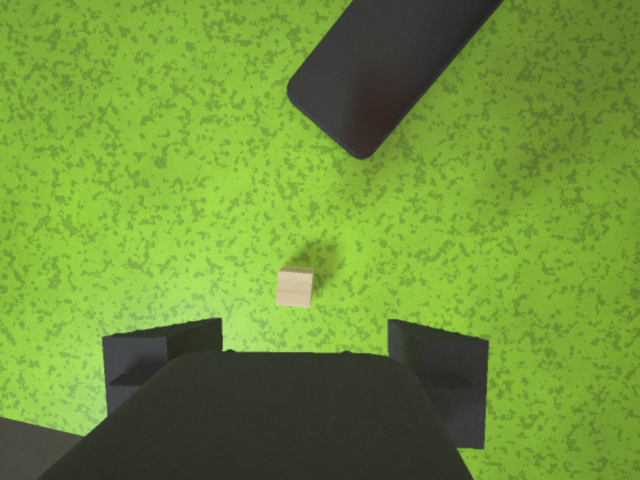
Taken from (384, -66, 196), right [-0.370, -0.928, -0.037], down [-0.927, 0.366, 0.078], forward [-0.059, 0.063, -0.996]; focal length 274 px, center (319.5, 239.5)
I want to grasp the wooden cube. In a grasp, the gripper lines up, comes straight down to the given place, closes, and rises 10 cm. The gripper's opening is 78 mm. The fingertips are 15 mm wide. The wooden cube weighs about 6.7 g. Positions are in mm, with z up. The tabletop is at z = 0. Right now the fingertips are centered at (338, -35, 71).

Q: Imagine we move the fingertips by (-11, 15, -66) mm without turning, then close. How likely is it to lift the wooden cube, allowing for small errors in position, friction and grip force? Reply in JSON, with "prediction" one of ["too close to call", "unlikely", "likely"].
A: {"prediction": "unlikely"}

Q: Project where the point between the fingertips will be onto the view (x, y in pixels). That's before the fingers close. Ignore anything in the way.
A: (298, 316)

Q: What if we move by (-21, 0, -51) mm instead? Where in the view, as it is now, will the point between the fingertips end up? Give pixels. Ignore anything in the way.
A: (323, 329)

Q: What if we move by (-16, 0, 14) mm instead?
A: (315, 383)

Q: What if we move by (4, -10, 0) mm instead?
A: (320, 318)

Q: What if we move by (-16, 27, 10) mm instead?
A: (259, 396)
